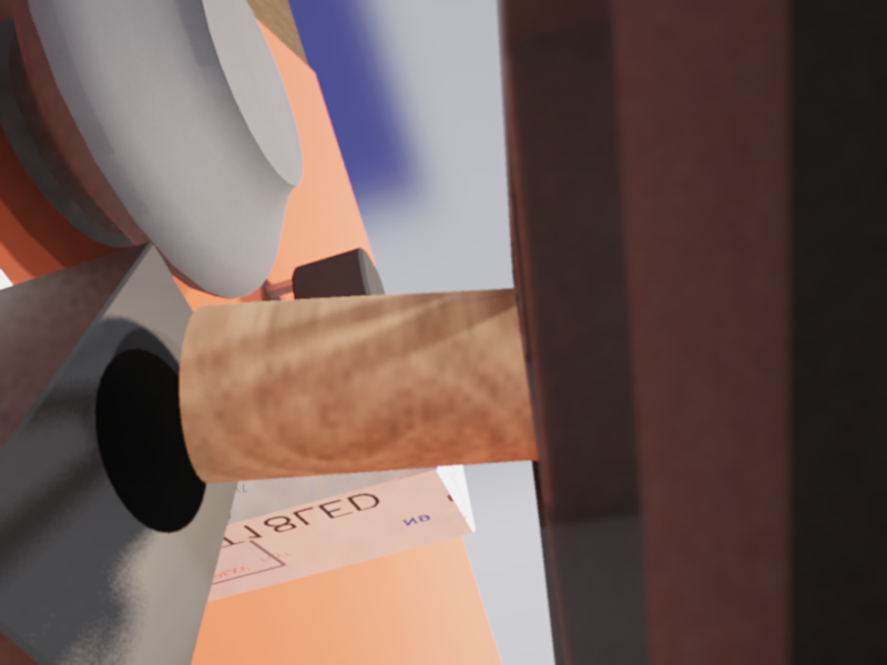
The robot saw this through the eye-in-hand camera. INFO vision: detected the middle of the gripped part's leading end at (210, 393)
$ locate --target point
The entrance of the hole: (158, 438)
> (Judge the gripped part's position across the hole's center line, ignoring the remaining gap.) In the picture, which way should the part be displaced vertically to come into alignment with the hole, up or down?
Down
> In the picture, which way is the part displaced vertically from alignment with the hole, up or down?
Up
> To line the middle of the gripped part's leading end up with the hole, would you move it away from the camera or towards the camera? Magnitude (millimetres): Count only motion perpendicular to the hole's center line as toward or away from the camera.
towards, 4.5 mm
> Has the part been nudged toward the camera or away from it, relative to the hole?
Away from it
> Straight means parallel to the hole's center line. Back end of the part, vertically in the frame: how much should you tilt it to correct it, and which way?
13°, up
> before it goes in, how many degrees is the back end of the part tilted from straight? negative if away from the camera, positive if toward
-9°
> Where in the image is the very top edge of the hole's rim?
(133, 348)
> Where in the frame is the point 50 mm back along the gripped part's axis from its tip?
(513, 374)
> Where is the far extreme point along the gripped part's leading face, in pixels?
(234, 385)
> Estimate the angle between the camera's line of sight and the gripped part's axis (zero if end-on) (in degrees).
73°
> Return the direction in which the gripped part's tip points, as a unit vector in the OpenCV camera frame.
[-1.00, 0.06, -0.06]
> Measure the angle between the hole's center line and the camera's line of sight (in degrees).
60°
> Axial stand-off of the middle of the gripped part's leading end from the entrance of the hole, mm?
8.2 mm
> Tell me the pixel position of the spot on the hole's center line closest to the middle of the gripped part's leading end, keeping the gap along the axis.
(206, 424)
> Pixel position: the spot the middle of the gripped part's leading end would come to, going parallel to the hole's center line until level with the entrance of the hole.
(165, 406)
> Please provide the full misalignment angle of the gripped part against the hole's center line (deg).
15°
